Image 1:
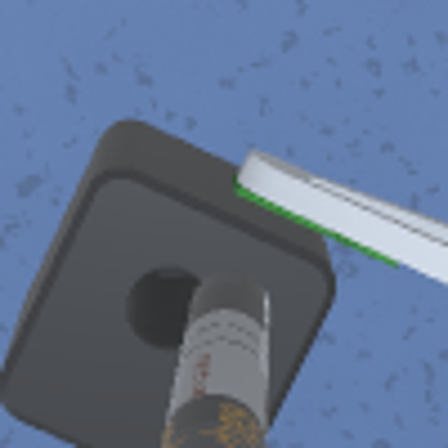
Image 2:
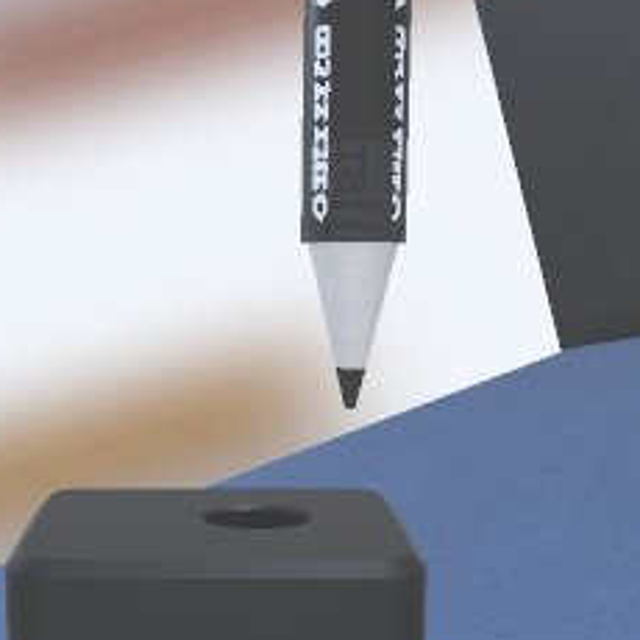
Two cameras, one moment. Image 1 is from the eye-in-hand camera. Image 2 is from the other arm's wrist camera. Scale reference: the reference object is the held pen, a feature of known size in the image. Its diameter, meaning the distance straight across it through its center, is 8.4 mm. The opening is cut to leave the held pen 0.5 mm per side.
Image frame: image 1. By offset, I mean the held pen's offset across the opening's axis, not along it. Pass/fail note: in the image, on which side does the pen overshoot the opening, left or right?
Right
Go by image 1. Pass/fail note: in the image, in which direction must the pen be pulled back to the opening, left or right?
Left
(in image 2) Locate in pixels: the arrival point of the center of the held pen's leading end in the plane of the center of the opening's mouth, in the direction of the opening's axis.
(347, 527)
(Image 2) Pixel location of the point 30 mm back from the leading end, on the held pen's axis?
(357, 24)
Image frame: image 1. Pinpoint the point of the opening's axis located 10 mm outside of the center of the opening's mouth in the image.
(168, 328)
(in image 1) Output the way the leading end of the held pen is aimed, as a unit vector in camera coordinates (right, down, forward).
[0.05, -0.19, 0.98]
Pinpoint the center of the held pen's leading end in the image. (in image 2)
(349, 408)
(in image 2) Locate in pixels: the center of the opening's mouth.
(257, 516)
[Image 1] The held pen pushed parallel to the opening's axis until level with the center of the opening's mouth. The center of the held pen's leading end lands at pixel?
(232, 268)
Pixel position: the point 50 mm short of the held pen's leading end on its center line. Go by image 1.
(221, 387)
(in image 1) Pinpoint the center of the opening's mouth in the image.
(169, 308)
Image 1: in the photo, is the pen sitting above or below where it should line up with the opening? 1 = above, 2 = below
1
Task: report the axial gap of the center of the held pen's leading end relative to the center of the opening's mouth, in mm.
9.9 mm
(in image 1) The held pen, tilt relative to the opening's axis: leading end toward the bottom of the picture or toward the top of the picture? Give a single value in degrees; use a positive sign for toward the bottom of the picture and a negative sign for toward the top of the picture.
1
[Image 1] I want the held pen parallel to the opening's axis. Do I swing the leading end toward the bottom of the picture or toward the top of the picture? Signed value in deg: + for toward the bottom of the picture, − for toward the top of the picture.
-1
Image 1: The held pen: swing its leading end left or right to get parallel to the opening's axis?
left
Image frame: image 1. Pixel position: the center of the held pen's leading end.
(233, 286)
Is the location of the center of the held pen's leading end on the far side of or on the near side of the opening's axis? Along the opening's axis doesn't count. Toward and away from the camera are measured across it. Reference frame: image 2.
near side
